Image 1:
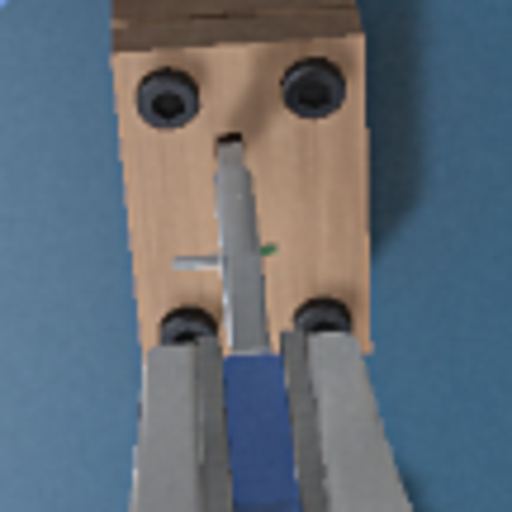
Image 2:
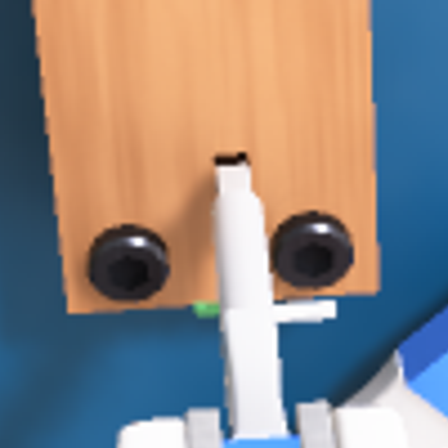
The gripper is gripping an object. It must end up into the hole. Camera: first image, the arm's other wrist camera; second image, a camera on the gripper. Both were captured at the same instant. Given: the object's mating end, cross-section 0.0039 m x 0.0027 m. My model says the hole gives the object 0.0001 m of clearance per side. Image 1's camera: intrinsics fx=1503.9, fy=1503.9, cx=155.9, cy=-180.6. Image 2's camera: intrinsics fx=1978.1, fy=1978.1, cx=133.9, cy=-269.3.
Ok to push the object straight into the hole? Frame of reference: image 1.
Yes. It's lined up and straight, so guide it straight in.

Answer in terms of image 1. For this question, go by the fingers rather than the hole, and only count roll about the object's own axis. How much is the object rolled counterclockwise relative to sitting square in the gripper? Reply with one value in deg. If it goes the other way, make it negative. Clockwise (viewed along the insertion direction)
0
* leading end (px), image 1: (230, 157)
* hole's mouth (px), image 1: (229, 149)
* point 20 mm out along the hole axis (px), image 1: (242, 277)
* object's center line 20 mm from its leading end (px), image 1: (243, 289)
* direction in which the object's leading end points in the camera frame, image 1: [-0.02, -0.41, 0.91]
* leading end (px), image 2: (233, 184)
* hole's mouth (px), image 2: (232, 174)
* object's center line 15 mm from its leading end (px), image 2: (245, 308)
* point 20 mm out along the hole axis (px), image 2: (249, 343)
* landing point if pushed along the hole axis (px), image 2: (232, 173)
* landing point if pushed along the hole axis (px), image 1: (229, 150)
